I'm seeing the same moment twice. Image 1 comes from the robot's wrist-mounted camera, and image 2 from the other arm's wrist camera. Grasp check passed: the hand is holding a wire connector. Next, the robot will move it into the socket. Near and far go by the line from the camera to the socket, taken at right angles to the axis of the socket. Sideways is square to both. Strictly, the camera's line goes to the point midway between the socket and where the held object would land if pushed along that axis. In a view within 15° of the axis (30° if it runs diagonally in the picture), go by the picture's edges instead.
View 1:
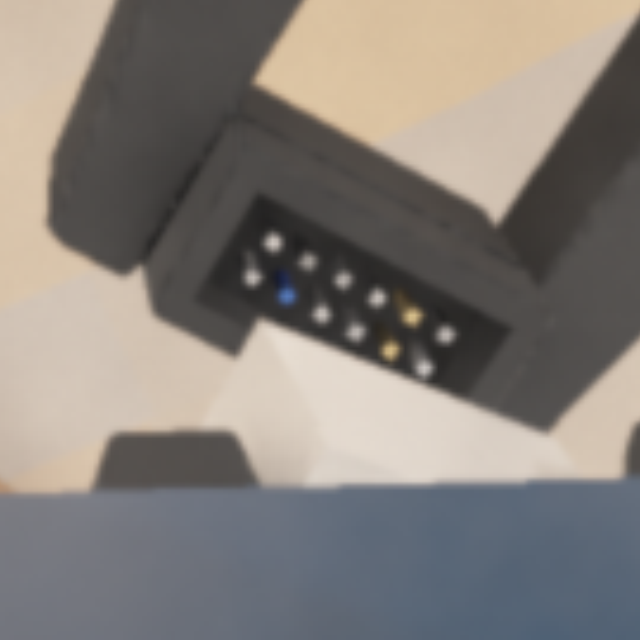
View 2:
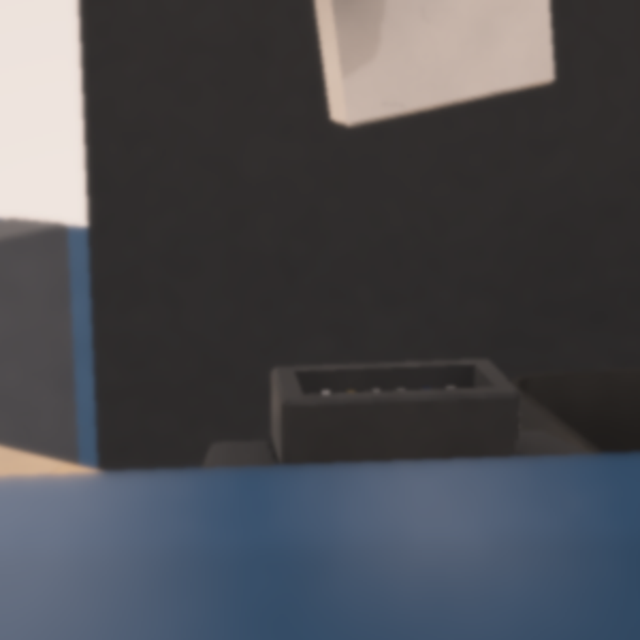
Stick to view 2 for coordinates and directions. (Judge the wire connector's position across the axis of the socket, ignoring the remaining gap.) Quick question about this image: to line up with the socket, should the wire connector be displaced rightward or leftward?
It should be displaced leftward.
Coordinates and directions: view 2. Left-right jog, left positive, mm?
3.1 mm
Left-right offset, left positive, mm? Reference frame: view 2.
-3.1 mm
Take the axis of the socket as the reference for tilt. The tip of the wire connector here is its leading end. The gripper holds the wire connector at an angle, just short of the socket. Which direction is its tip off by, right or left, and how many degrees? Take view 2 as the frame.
Right, 9 degrees
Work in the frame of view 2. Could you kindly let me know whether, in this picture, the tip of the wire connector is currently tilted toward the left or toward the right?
The tip is tilted toward the right.
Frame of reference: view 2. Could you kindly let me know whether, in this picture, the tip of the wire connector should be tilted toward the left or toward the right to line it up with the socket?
The tip should be tilted toward the left.
